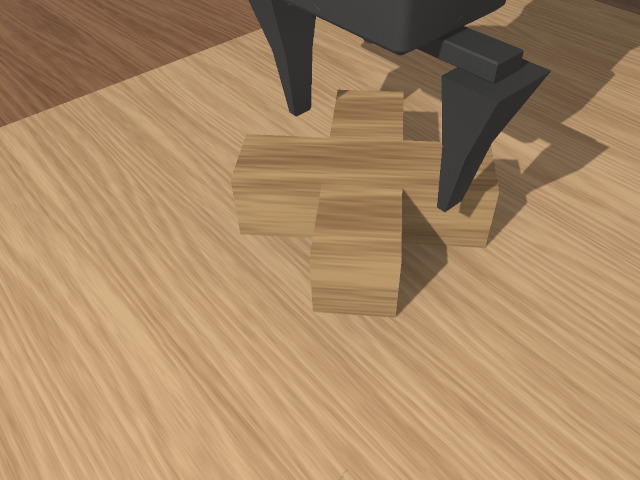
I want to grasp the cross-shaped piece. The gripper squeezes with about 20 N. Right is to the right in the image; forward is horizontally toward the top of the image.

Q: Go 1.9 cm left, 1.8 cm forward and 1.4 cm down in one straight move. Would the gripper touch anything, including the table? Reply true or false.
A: true
